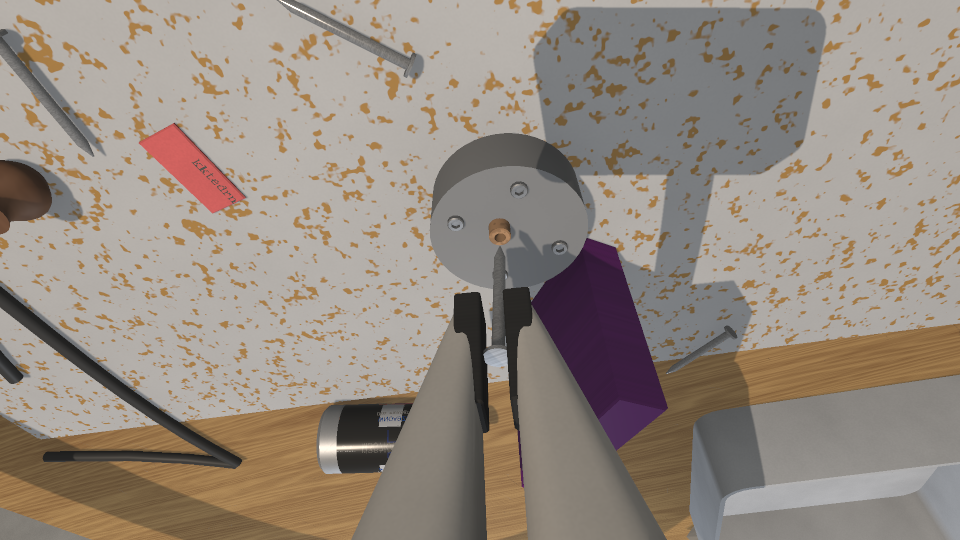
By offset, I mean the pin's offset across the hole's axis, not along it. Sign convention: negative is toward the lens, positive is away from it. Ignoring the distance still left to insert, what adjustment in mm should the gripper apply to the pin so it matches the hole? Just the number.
9

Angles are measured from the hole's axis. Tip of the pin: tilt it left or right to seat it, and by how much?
Left by 3.3°
